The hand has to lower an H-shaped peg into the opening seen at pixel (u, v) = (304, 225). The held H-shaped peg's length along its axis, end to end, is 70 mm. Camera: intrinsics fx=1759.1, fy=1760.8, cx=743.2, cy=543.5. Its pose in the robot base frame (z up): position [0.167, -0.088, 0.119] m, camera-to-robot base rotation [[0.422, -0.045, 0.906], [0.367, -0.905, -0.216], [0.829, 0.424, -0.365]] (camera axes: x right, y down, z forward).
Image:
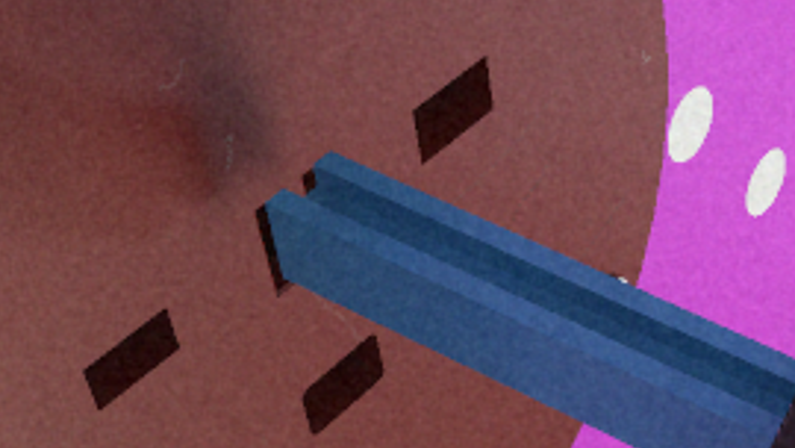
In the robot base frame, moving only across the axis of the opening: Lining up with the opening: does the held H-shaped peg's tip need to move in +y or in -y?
-y
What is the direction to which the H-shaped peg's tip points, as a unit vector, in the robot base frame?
[-0.04, 0.00, -1.00]
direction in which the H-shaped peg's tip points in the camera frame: [-0.85, -0.42, 0.33]
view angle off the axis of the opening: 52°
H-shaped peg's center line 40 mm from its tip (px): (742, 417)
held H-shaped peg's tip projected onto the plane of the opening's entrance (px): (253, 188)
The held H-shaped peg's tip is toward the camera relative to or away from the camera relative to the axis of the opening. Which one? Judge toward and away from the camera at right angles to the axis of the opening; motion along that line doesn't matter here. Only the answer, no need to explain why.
toward
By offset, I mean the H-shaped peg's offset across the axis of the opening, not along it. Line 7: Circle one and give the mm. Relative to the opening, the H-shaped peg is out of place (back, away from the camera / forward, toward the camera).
Forward, toward the camera, 7.6 mm
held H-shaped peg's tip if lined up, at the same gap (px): (356, 250)
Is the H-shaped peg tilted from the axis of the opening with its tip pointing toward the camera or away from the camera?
toward
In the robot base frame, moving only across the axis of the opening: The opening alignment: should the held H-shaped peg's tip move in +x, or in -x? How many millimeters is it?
+x, 7.3 mm
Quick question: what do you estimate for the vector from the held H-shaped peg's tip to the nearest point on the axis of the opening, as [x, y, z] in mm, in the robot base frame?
[7.3, -2.2, 0.0]
